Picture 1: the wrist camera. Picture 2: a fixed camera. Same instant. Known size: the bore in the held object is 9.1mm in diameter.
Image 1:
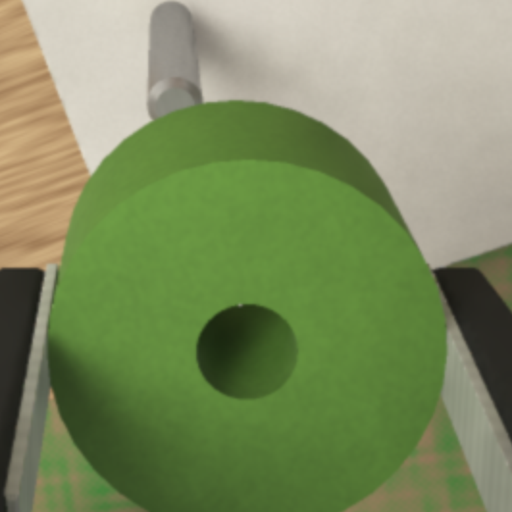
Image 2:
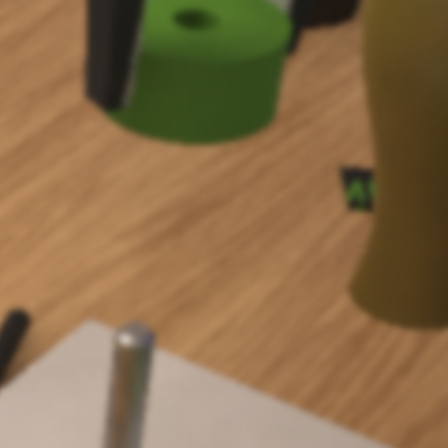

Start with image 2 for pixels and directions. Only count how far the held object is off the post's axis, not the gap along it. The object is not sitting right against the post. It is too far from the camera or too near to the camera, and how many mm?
Too far from the camera, by 3.5 mm.

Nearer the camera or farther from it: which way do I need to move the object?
Nearer the camera.

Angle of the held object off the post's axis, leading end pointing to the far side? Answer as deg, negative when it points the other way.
0
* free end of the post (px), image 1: (175, 106)
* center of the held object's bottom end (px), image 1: (234, 264)
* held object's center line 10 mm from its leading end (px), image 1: (241, 311)
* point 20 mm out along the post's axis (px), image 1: (177, 152)
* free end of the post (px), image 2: (136, 329)
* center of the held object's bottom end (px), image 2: (185, 100)
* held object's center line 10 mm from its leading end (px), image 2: (191, 54)
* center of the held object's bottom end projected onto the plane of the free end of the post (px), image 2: (156, 322)
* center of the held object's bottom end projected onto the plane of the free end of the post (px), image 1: (210, 107)

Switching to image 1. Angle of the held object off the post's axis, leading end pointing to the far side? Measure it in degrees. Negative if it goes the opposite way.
0
